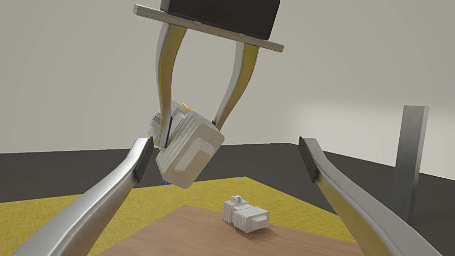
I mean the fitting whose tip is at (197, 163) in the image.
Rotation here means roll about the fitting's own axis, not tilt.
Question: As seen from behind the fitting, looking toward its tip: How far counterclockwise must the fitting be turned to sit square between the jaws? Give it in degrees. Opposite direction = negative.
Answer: -24
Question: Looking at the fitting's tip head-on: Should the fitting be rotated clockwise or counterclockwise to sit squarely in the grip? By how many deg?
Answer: counterclockwise, 24°
